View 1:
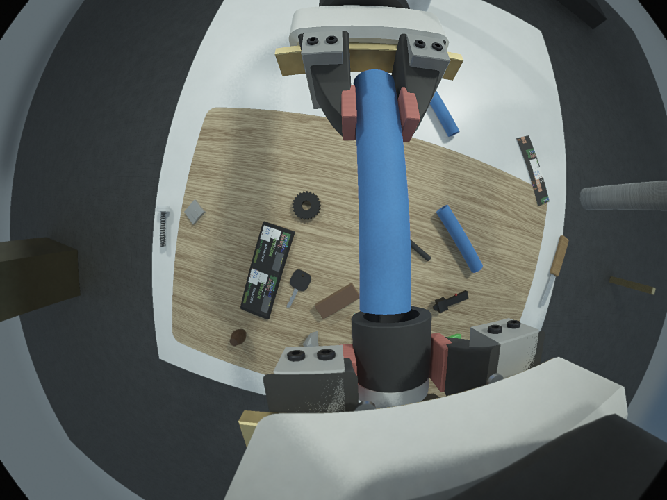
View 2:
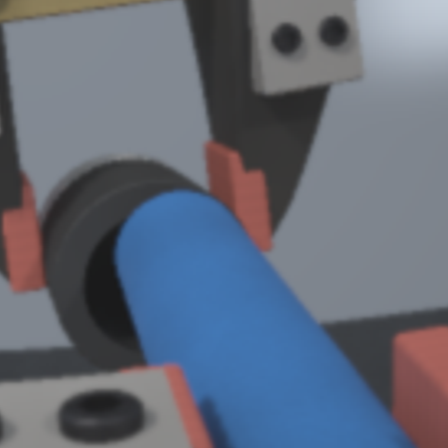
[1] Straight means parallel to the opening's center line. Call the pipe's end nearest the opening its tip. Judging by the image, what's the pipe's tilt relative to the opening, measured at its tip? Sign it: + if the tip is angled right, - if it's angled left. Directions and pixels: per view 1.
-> -3°
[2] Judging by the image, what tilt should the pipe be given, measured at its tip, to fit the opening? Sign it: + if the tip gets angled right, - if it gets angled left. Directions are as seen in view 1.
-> 3°
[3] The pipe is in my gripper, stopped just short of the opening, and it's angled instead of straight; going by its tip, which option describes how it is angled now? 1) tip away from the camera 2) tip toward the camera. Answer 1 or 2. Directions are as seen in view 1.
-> 2
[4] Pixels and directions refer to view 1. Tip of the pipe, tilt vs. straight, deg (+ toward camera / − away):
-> 4°
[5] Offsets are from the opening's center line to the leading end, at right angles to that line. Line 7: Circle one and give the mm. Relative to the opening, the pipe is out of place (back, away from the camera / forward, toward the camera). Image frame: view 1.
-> Forward, toward the camera, 5.6 mm
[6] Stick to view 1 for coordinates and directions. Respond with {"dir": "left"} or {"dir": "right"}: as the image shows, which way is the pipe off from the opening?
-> {"dir": "left"}
